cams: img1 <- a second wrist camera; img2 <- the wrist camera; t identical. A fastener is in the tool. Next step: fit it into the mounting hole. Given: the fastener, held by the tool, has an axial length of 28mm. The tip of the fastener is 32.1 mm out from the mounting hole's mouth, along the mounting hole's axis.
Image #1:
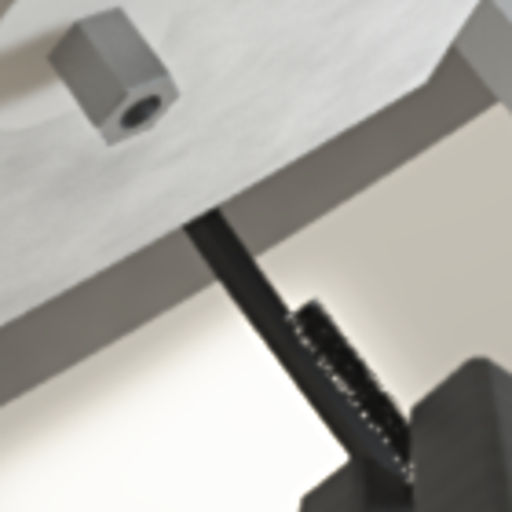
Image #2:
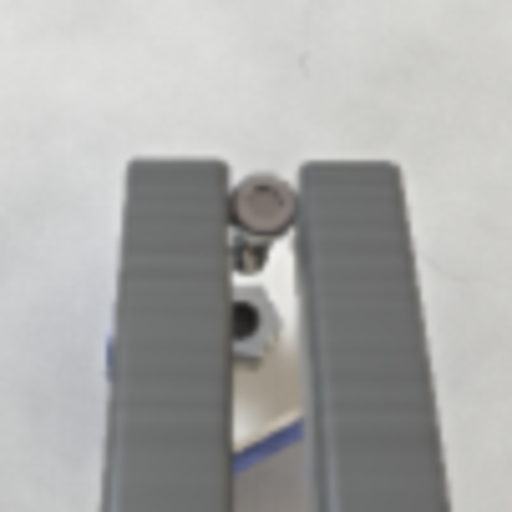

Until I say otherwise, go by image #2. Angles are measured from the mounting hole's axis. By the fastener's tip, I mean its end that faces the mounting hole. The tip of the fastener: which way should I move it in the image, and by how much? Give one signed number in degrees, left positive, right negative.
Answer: -2°

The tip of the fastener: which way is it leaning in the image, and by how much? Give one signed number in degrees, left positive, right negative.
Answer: 2°

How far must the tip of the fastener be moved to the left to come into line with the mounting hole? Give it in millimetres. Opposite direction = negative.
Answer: 0

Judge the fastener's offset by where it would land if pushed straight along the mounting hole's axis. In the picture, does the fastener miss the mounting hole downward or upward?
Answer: It misses upward in the picture.

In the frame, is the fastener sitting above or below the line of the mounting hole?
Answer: Above

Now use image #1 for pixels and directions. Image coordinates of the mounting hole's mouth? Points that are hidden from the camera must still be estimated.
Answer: (140,112)

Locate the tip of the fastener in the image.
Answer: (301,308)

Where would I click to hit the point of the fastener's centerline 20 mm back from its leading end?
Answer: (406,440)

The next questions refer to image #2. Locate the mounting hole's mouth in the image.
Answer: (240,320)

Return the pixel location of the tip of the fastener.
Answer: (247,259)

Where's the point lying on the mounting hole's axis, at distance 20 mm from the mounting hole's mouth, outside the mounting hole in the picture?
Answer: (244,294)

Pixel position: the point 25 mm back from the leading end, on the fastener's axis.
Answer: (262,209)

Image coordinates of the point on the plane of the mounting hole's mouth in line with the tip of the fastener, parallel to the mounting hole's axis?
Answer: (240,306)

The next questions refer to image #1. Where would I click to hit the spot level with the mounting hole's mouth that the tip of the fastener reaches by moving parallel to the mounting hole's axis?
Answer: (150,112)

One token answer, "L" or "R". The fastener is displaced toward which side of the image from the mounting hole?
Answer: R

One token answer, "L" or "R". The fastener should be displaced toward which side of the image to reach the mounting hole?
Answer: L
